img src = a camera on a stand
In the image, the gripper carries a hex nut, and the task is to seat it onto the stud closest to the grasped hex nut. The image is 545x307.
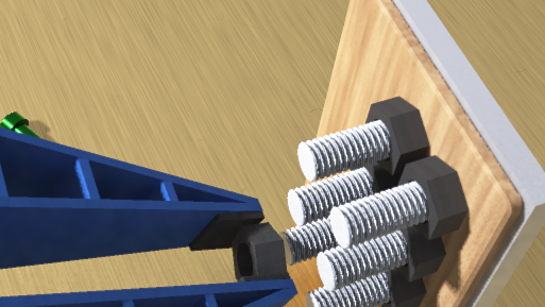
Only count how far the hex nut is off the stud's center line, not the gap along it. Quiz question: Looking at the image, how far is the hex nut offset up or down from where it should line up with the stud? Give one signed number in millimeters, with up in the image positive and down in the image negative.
-0.8 mm

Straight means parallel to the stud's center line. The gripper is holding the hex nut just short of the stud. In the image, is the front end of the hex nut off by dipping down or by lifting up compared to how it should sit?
down

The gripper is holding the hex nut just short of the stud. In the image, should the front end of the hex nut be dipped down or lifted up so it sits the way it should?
up

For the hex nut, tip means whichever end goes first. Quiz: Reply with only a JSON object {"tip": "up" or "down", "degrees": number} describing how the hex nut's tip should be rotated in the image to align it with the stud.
{"tip": "up", "degrees": 7}

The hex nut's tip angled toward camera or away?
away
